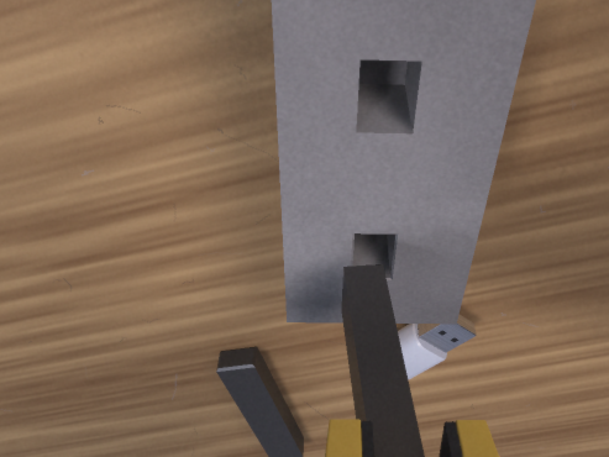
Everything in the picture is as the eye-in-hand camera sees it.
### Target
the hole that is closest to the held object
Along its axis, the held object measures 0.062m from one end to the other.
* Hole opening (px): (373, 258)
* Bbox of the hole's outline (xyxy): [352, 235, 395, 279]
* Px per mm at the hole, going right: 5.1
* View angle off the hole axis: 49°
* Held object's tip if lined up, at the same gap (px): (375, 290)
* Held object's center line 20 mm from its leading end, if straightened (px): (365, 385)
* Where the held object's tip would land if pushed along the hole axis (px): (359, 253)

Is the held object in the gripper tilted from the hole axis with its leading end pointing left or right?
Left

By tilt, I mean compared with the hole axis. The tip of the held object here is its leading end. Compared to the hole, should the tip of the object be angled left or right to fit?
Right.

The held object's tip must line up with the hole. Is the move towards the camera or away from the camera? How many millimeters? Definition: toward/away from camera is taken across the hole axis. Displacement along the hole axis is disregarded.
1.6 mm away

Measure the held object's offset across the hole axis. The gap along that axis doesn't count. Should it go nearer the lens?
No

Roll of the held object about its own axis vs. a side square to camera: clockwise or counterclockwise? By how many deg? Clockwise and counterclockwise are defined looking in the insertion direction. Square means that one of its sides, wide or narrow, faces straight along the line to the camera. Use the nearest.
9° clockwise

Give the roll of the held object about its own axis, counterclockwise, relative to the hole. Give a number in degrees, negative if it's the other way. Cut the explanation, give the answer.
0
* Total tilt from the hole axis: 6°
